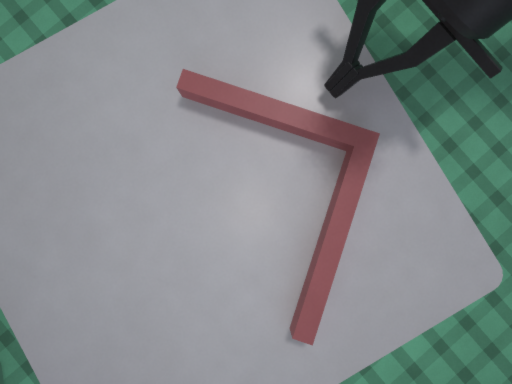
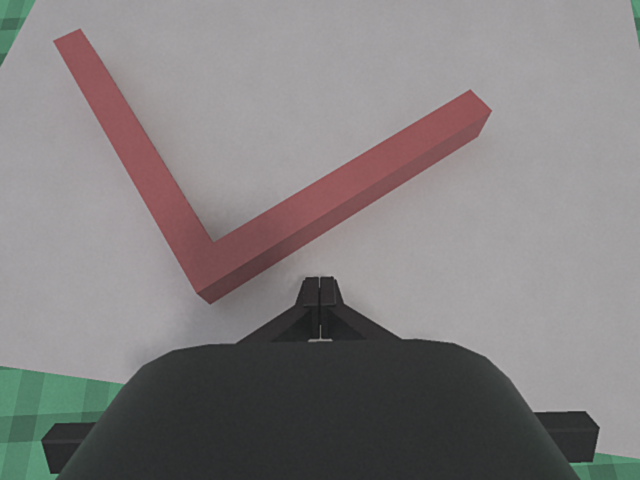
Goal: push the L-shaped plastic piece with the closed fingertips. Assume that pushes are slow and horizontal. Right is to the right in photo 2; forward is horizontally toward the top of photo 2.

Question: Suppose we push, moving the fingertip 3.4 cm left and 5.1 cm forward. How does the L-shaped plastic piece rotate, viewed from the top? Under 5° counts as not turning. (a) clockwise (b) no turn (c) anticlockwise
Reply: b

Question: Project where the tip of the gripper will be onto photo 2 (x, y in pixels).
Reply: (243, 180)

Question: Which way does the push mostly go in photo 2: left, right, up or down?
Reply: up

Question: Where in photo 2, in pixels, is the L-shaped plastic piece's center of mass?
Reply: (238, 167)
